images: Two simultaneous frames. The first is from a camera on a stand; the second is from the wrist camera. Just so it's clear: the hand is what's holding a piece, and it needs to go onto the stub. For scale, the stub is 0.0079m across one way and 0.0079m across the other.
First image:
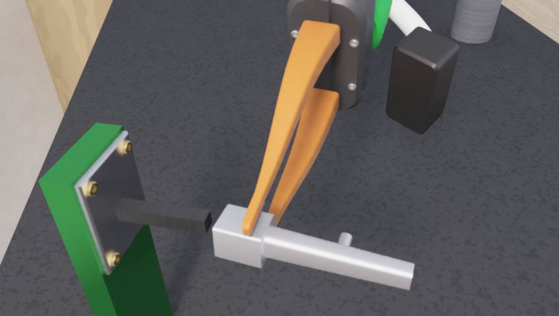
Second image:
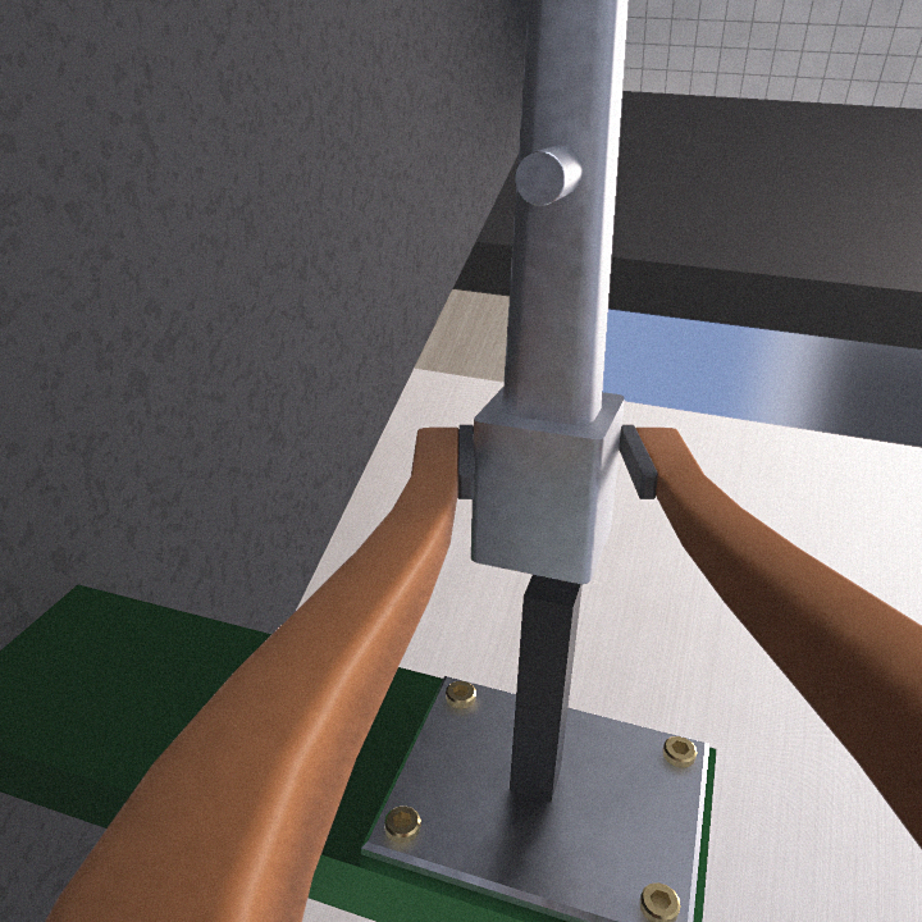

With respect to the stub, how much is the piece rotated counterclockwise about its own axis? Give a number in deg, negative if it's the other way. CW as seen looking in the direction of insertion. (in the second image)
-1

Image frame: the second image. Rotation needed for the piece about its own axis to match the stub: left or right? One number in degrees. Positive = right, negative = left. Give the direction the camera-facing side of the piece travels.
1

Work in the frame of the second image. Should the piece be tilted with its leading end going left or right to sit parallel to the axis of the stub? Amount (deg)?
Left, 1 degree

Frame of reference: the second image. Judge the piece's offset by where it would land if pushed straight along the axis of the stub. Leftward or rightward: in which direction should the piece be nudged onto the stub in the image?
Rightward

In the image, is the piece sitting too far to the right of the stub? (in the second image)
No

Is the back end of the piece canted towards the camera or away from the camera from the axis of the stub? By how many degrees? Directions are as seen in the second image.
Away, 5 degrees

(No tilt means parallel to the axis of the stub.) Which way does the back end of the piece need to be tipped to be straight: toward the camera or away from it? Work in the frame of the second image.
The back end needs to be tipped toward the camera.

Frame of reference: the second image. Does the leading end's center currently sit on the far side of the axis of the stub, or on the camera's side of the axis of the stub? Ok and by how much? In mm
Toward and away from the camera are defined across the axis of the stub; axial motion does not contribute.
Far side, 1.6 mm

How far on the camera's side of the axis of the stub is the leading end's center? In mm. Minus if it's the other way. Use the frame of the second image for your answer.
-1.6

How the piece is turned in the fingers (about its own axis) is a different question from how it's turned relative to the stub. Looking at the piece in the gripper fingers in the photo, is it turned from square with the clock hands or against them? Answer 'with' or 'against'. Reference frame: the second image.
with

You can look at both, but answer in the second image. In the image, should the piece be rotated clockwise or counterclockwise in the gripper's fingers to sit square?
counterclockwise
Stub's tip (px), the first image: [208, 222]
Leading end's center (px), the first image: [221, 229]
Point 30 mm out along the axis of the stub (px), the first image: [270, 231]
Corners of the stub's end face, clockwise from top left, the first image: [210, 210], [212, 222], [206, 234], [204, 221]
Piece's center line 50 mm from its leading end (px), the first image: [326, 255]
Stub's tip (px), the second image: [553, 586]
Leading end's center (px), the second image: [543, 544]
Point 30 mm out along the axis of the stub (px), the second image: [569, 417]
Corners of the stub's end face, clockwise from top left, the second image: [535, 566], [583, 576], [573, 607], [523, 596]
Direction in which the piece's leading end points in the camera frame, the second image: [-0.02, 0.91, 0.42]
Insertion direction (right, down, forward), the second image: [-0.02, 0.86, 0.50]
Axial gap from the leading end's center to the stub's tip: 6.7 mm
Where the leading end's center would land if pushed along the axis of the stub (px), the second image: [540, 578]
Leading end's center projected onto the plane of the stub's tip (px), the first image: [208, 227]

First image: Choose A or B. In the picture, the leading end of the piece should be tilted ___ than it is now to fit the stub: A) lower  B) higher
A
